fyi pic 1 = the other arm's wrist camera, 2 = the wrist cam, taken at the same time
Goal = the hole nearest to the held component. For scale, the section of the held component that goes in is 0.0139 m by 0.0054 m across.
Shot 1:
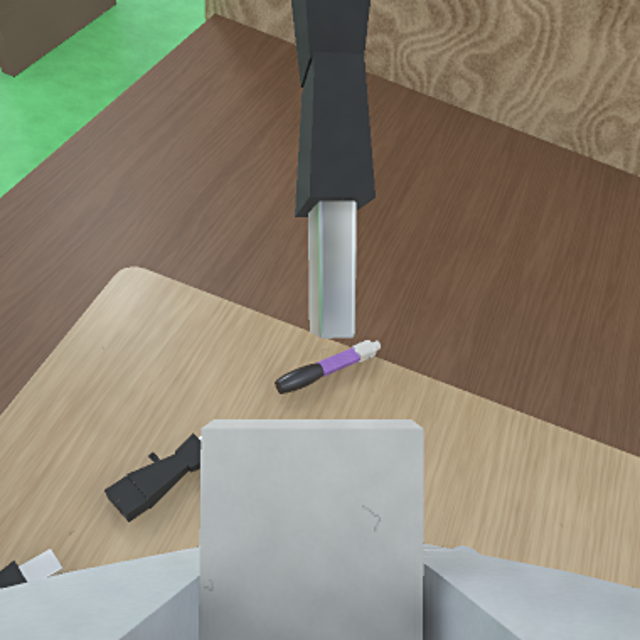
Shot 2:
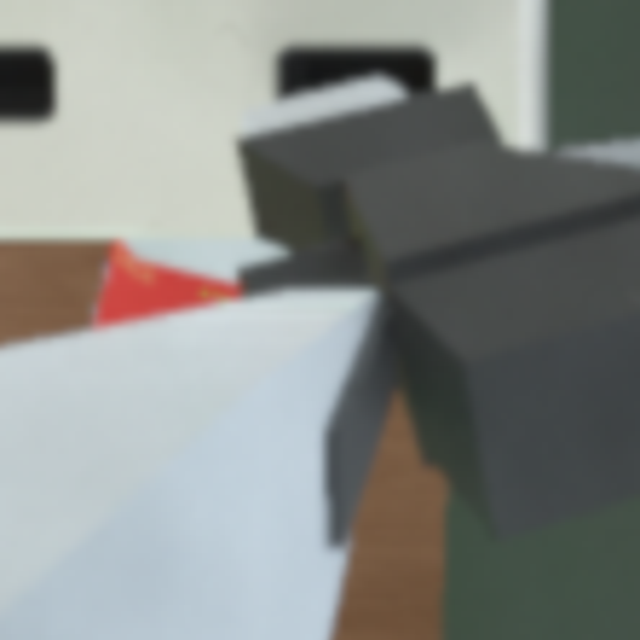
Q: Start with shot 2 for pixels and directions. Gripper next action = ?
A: Swing the held component's tail end 21° to the left, pivoting on its tip. Turn it 10° clockwise, as seen from its tail end. Move the held component 1.6 mm to the right. Then guide it straight in.
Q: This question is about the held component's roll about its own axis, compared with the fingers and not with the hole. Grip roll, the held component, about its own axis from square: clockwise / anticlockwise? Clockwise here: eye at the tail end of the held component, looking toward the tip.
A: anticlockwise
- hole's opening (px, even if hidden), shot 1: (332, 437)
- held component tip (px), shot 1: (330, 335)
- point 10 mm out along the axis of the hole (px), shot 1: (333, 373)
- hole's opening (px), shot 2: (356, 84)
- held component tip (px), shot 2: (317, 120)
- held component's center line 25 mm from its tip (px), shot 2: (387, 176)
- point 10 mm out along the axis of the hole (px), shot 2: (343, 102)
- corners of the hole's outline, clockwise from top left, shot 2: (279, 50), (432, 51), (433, 118), (281, 118)
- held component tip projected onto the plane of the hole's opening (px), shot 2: (341, 89)
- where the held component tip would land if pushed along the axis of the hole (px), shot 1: (330, 438)
